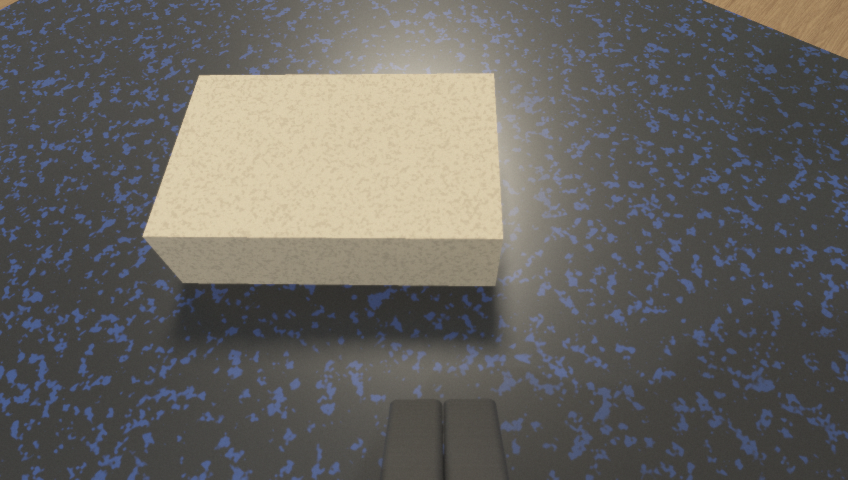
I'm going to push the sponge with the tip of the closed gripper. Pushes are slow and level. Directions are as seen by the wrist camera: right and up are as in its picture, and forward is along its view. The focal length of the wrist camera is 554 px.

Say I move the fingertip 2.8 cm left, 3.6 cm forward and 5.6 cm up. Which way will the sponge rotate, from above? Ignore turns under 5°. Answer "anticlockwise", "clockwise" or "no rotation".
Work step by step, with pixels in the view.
The push goes from (443, 422) to (348, 200).
In the view, it goes mostly up.
The center of mass is at (341, 176). Projected to the push's height, it's at (344, 189).
The push's line passes through the center of mass.
Pushing up, through the center of mass, slides it with almost no turn.
Answer: no rotation

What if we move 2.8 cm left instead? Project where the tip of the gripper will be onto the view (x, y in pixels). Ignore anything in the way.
(327, 422)

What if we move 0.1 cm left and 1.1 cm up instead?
(439, 377)
